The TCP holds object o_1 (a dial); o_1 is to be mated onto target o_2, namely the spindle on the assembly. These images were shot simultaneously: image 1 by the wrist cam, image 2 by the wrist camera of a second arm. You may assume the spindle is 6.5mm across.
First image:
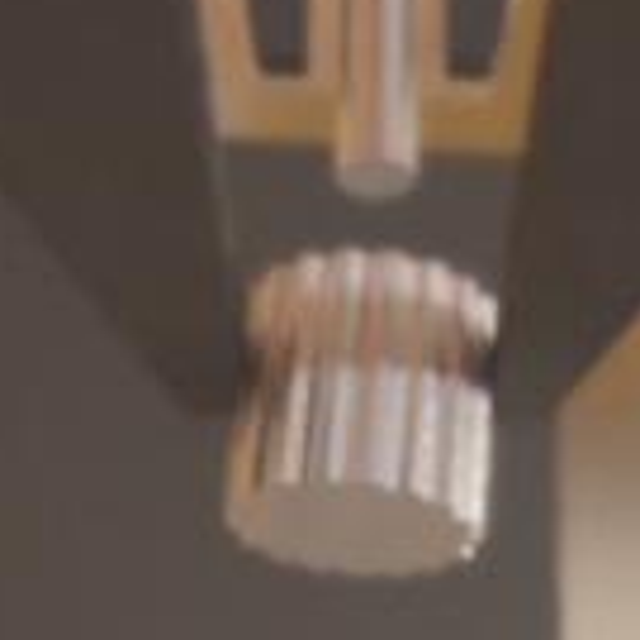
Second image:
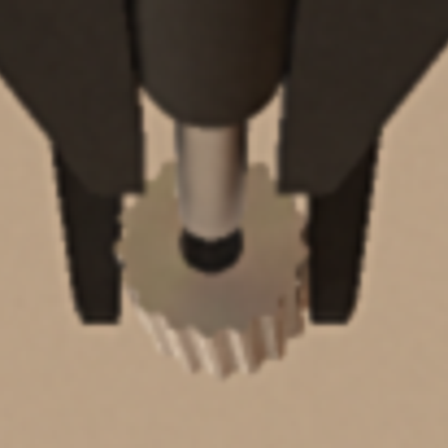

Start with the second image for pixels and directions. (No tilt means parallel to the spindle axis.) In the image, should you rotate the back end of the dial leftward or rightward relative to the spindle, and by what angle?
Leftward, 4°
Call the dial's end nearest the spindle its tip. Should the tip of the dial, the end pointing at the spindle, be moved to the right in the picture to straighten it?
Yes
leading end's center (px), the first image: [373, 310]
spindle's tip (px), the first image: [375, 178]
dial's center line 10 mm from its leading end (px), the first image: [362, 421]
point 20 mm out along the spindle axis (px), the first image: [372, 392]
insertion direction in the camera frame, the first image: [0.01, -0.89, 0.45]
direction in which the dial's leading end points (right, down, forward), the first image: [0.08, -0.89, 0.45]
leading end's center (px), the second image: [211, 242]
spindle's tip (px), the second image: [211, 206]
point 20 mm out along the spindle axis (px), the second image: [211, 262]
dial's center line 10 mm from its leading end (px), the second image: [218, 268]
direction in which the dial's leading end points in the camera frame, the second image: [-0.08, -0.31, -0.95]
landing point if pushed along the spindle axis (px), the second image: [211, 205]
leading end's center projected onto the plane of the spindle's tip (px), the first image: [375, 177]
